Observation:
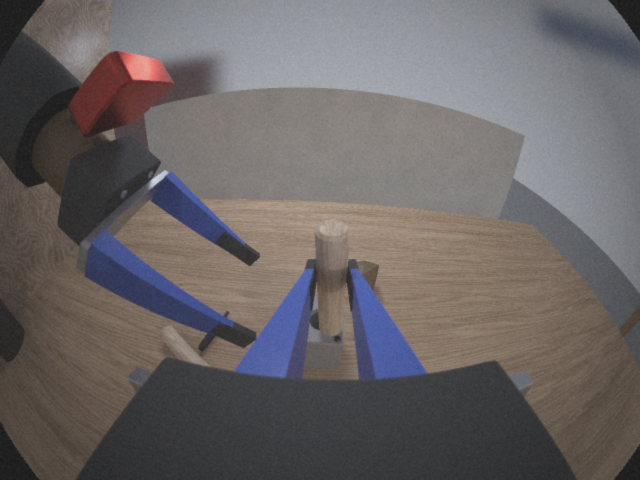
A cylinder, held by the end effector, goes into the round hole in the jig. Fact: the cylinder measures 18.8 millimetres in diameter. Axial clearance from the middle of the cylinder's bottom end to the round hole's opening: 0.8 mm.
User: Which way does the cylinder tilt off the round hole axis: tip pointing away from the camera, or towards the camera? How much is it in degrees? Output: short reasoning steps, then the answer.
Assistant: If it were straight, the cylinder would be seen about 34° from end-on
It's seen about 30° from end-on
Its back end leans 34 - 30 = 4° towards the camera, so its tip points away from the camera
So: 4° away
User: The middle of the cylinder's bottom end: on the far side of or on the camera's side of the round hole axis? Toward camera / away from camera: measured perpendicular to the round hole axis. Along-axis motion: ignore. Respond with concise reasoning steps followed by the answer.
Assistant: Tip at (330, 327), round hole at (321, 319)
Gap along the axis ≈ 0.8 mm
Pushed straight in, it lands at (330, 328)
Its miss has a component of 7.7 px towards the camera
Scale that way ≈ 0.95 px/mm
Offset = 7.7 / 0.95 = 8.1 mm
So: camera's side
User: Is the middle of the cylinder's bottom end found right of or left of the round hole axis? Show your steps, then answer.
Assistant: Tip at (330, 327), round hole at (321, 319)
Gap along the axis ≈ 0.8 mm
Pushed straight in, it lands at (330, 328)
Its miss has a component of 9.7 px right
Scale that way ≈ 1.18 px/mm
Offset = 9.7 / 1.18 = 8.2 mm
So: right
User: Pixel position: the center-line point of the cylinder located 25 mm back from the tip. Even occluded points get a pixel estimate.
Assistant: (330, 311)
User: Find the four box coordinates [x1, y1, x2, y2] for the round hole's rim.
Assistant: [309, 310, 333, 329]
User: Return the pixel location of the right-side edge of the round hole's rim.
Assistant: (333, 320)
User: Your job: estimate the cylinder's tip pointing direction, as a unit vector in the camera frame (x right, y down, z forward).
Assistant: [0.00, 0.77, 0.64]
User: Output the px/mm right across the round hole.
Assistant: 1.2
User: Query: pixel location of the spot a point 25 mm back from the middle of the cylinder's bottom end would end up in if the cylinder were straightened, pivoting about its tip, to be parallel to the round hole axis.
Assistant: (332, 309)
